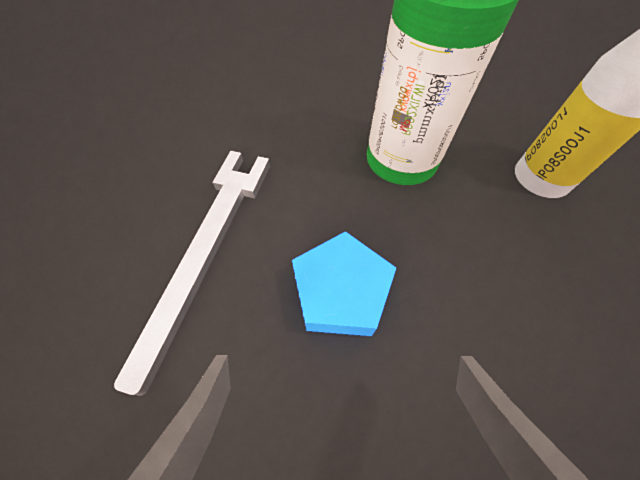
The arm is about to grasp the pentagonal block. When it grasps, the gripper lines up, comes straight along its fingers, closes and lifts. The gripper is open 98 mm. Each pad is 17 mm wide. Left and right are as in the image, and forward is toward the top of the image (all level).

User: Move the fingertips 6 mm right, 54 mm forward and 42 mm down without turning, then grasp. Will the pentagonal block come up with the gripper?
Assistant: Yes.

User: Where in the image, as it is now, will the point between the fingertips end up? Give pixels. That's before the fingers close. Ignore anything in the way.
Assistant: (345, 288)

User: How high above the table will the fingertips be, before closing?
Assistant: 15 mm

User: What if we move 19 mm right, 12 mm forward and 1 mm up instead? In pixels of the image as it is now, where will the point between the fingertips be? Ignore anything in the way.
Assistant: (386, 344)

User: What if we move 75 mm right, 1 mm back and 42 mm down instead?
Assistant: (476, 382)
